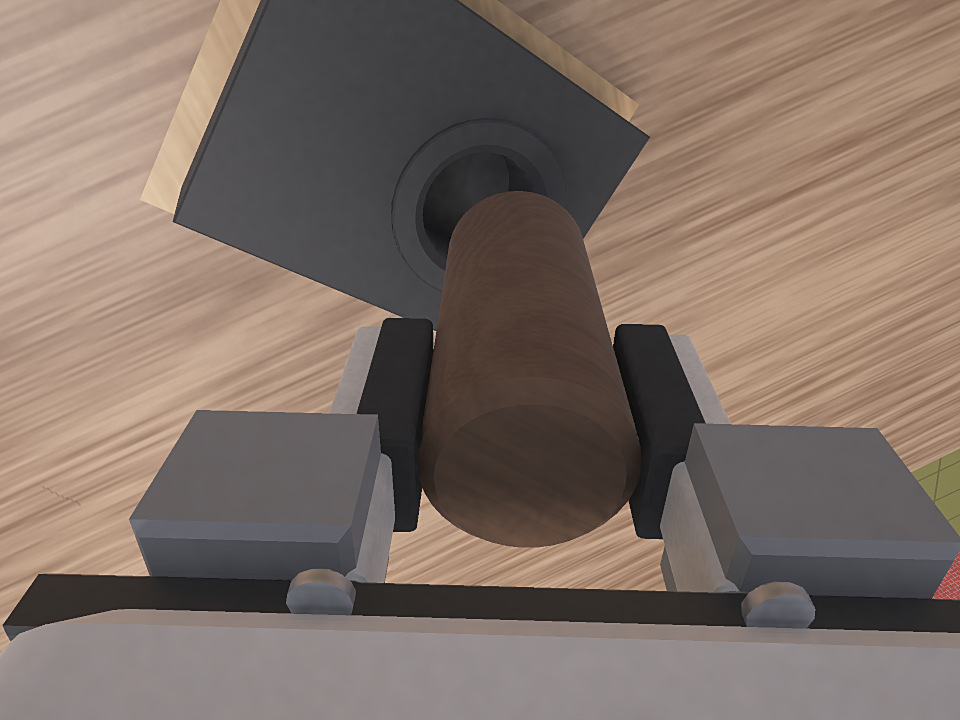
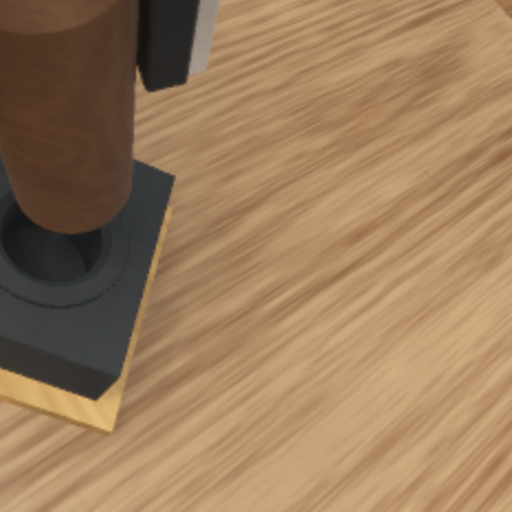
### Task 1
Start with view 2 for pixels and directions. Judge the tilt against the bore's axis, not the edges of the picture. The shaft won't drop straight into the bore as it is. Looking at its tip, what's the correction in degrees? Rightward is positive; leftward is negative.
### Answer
-14°
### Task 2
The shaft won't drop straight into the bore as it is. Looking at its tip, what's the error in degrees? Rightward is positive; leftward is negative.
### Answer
+14°
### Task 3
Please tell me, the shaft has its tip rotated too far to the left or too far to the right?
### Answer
Too far to the right.
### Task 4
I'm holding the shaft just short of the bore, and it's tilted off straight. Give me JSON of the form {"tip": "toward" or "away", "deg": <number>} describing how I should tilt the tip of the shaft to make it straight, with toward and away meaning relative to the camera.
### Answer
{"tip": "toward", "deg": 11}
